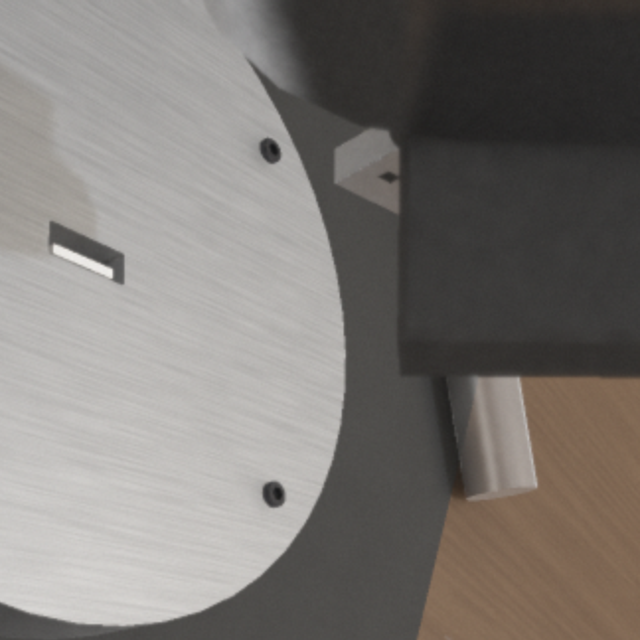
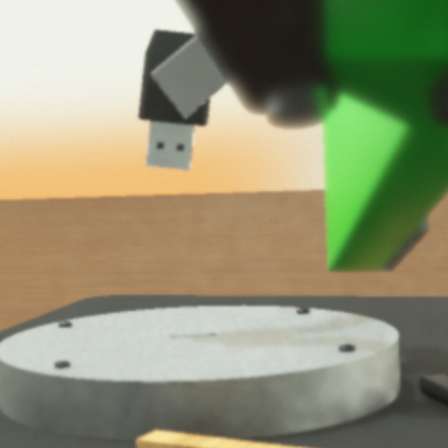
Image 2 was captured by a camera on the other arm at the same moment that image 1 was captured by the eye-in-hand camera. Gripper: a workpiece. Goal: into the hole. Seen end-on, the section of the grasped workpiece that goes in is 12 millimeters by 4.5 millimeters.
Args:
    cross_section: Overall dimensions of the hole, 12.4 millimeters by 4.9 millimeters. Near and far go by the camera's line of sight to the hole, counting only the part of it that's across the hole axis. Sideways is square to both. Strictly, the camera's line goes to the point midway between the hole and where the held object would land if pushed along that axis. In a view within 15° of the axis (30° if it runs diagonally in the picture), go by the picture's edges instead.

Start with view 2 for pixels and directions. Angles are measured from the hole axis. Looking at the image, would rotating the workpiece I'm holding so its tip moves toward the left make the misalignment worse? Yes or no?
Yes
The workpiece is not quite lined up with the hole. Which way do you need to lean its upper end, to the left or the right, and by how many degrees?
To the left, 9°
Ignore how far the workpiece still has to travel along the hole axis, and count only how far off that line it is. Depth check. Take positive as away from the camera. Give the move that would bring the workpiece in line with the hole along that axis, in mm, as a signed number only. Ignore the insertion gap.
-4.0
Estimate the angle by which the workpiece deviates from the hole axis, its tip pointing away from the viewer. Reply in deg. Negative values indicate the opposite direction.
-3
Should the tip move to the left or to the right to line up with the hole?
right
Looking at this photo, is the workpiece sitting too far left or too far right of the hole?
It's sitting too far left.
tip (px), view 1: [372, 185]
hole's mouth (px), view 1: [87, 253]
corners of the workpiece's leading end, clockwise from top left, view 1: [333, 147], [409, 187], [409, 221], [332, 184]
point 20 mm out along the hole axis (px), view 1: [191, 205]
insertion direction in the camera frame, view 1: [-0.83, 0.17, 0.54]
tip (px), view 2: [167, 168]
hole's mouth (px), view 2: [193, 335]
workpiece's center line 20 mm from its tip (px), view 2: [175, 92]
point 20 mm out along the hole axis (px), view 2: [190, 262]
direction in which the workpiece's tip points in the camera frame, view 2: [-0.10, 0.99, 0.13]
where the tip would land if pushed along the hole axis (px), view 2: [174, 333]
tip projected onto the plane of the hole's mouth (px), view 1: [115, 295]
